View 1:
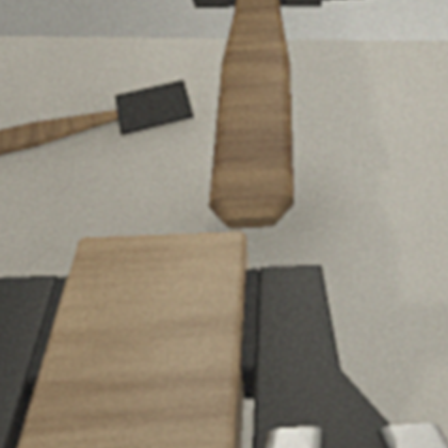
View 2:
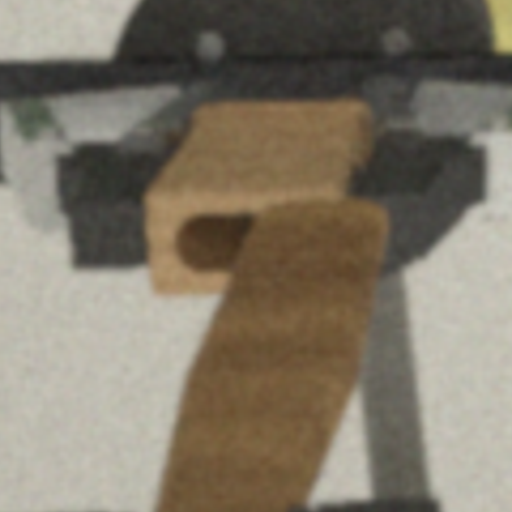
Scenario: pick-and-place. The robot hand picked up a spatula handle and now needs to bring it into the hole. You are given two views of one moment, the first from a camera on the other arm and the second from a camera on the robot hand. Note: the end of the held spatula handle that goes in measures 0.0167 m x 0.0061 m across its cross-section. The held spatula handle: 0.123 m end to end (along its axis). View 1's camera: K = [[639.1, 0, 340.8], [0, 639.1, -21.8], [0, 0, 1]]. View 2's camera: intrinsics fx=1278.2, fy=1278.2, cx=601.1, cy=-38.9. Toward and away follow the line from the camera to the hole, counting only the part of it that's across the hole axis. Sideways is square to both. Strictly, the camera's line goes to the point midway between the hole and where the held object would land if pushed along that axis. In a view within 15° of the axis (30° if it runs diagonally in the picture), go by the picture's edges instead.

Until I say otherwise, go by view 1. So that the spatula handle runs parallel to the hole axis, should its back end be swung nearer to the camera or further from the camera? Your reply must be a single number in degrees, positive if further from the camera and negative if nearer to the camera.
+2

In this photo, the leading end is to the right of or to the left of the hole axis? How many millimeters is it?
14 mm right

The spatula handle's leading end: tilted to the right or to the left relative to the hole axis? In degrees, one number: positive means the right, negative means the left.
+1

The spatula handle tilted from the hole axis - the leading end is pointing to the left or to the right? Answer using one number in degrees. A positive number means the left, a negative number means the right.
-1

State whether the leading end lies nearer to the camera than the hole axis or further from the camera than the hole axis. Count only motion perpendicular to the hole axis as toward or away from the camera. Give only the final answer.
Further
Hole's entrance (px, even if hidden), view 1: (168, 260)
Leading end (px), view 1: (251, 223)
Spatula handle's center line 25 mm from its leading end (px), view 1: (254, 119)
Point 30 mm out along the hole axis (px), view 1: (191, 121)
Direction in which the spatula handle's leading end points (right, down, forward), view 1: [0.08, 0.61, -0.78]
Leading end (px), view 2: (326, 212)
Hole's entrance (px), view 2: (244, 242)
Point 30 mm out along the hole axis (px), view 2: (199, 341)
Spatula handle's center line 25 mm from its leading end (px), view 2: (297, 301)
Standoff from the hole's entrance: 12 mm
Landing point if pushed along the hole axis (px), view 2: (335, 181)
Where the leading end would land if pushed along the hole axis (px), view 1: (248, 284)

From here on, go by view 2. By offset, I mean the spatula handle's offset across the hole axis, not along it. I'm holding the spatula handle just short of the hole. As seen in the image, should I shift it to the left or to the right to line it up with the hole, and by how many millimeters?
To the left, 9 mm

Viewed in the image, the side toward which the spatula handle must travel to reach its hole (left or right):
Left

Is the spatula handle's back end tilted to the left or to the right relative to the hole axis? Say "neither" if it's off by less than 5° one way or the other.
neither
